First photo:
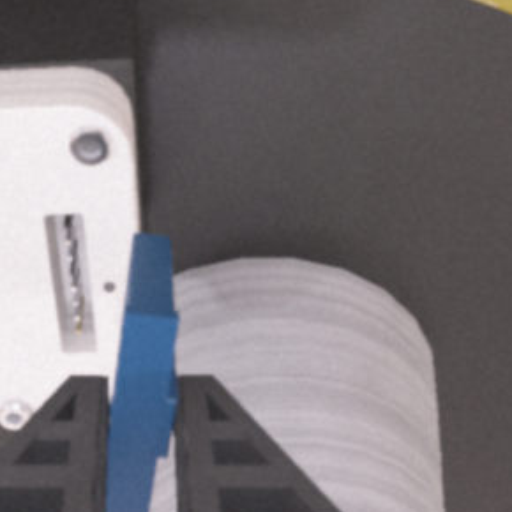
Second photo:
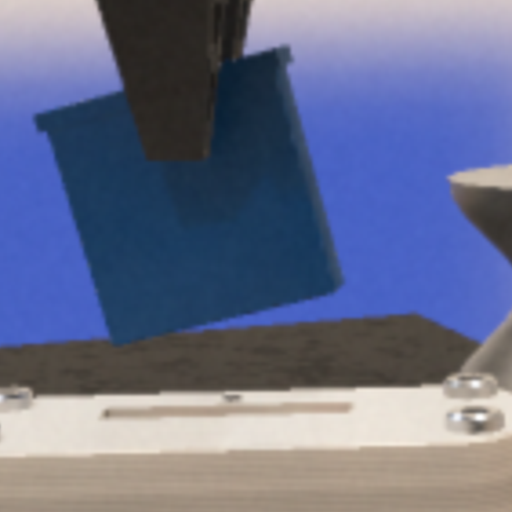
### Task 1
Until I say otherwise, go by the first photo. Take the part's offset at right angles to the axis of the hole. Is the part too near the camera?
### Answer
Yes
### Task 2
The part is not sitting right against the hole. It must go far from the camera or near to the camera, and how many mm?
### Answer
Far from the camera, by 2 mm.
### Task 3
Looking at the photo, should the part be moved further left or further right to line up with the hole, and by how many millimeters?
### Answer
Further left, 11 mm
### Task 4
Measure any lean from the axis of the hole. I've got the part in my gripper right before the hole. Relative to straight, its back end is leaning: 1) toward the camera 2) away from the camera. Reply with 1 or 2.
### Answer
1
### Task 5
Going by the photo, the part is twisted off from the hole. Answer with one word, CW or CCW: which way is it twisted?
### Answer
CW
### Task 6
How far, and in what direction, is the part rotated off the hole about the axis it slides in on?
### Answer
10 degrees clockwise
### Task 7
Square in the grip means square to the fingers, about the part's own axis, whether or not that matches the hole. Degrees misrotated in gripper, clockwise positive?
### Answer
+7°
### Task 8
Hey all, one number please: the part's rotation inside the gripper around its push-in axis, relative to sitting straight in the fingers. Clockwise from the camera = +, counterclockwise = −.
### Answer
7°
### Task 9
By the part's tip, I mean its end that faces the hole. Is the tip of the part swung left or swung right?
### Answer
It's swung right.
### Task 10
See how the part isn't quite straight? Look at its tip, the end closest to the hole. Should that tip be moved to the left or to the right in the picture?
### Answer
Left
